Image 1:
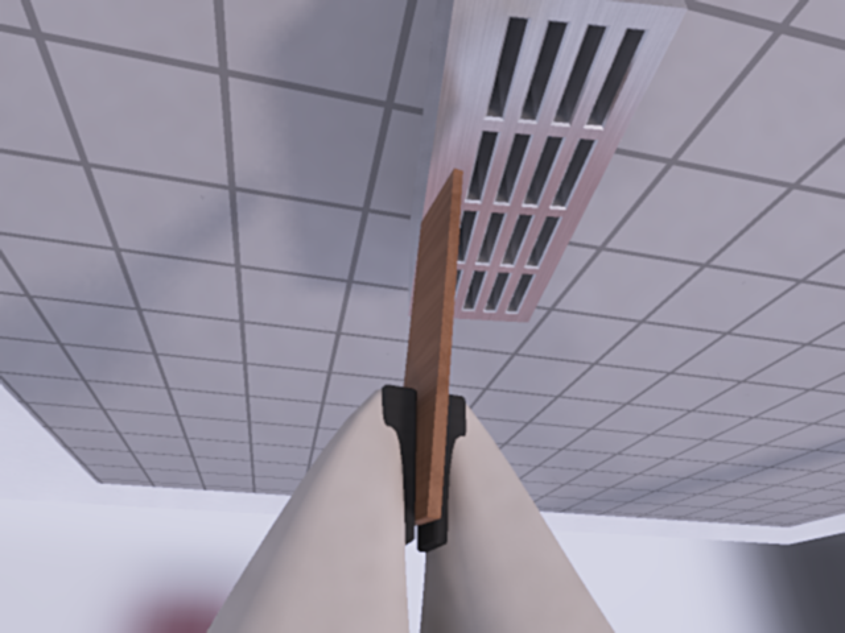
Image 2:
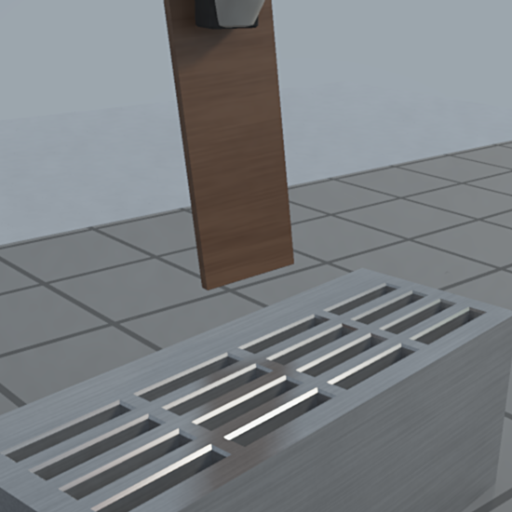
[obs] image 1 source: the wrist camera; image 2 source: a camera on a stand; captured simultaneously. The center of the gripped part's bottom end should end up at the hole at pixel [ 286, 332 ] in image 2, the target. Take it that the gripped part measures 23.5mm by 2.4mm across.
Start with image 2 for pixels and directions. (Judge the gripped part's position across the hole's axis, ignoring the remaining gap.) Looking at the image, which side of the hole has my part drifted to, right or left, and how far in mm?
Left, 8 mm
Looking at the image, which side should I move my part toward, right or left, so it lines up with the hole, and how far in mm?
Right, 8 mm
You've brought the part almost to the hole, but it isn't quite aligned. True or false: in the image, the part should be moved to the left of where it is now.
False
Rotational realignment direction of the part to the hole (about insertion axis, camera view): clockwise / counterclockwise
counterclockwise
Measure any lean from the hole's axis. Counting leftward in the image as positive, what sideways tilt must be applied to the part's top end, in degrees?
-5°
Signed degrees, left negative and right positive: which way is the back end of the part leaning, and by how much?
-5°
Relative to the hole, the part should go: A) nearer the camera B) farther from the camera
A
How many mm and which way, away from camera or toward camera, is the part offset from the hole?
7 mm away from the camera.
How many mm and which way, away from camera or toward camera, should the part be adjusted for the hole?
7 mm toward the camera.
